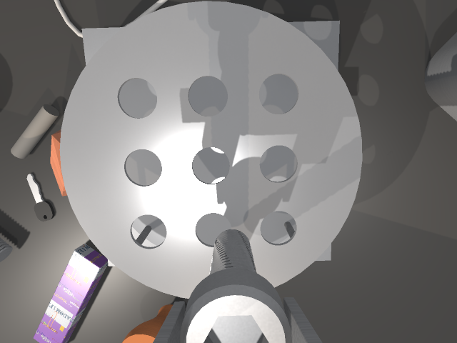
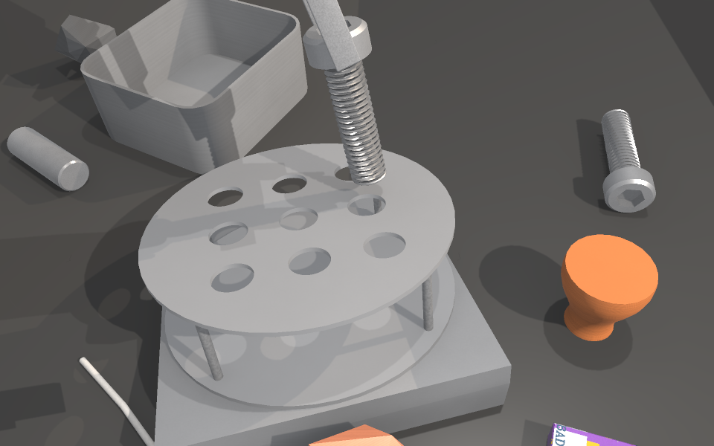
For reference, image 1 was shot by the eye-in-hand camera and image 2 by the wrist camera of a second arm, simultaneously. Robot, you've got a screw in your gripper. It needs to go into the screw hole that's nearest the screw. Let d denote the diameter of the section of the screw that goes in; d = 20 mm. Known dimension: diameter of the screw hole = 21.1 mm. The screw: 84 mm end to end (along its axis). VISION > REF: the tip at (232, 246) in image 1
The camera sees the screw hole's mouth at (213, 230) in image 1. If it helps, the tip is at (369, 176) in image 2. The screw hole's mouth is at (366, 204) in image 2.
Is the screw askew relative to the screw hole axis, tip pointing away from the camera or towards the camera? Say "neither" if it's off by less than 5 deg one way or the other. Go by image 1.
Away
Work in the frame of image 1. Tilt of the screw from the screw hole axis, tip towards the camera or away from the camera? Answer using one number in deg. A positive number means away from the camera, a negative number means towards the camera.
+7
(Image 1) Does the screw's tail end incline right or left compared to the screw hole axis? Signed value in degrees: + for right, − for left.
0
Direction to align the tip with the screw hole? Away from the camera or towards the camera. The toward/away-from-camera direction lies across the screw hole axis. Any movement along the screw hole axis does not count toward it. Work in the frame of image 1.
Towards
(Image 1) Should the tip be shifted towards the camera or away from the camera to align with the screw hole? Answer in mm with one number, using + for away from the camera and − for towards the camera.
-4.3
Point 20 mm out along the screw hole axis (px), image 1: (211, 244)
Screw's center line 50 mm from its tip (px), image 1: (233, 287)
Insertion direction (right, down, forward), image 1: [0.00, -0.19, 0.98]
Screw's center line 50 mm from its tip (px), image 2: (349, 93)
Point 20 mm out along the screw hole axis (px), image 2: (363, 173)
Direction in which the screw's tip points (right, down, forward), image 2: [0.21, 0.78, 0.59]
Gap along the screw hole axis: 11.0 mm
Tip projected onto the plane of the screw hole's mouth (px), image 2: (370, 192)
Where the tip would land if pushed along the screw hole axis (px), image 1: (231, 238)
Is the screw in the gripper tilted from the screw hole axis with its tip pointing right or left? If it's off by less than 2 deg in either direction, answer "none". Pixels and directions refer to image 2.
Right
